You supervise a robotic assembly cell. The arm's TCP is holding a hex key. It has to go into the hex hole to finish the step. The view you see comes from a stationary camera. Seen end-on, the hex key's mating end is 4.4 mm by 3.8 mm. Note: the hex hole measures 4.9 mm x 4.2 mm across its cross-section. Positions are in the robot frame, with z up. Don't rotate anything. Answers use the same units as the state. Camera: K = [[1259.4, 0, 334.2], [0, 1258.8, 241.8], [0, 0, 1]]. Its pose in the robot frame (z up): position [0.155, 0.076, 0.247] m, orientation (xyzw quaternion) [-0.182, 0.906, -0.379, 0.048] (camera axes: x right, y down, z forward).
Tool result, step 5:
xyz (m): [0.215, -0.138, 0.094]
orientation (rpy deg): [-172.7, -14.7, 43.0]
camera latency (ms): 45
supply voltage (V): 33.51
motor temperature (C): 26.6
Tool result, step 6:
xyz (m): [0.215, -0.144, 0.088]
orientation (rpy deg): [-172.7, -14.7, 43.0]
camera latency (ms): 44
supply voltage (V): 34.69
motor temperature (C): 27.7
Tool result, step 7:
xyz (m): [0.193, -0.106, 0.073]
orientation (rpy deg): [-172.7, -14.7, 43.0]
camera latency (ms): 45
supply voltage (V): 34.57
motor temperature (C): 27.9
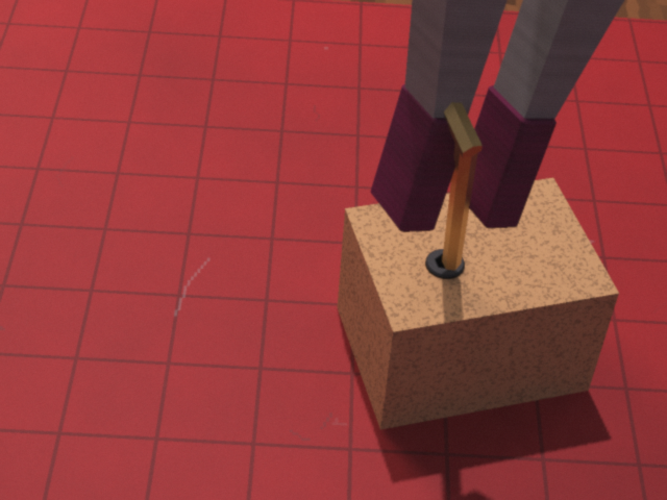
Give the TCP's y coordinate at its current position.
-0.106
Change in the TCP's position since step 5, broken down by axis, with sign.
[-0.022, 0.032, -0.021]
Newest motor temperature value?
27.9 C
